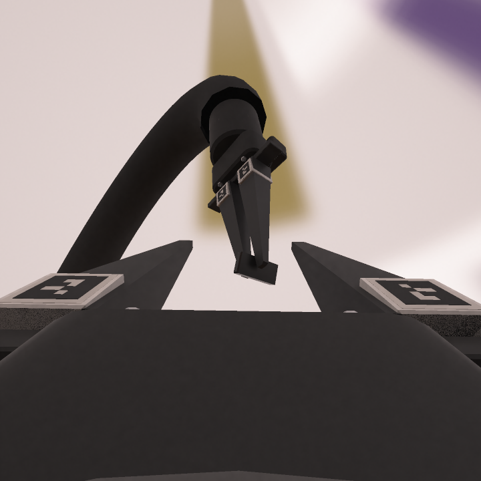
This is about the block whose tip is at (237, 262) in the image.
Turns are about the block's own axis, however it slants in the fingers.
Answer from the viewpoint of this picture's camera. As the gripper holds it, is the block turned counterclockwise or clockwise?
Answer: clockwise
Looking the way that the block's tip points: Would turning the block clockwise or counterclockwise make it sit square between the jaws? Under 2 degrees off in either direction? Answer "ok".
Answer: clockwise
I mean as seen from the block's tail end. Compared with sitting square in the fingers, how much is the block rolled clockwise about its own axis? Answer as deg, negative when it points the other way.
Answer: -27
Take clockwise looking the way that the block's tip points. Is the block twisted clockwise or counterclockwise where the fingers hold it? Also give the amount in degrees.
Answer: counterclockwise, 27 degrees
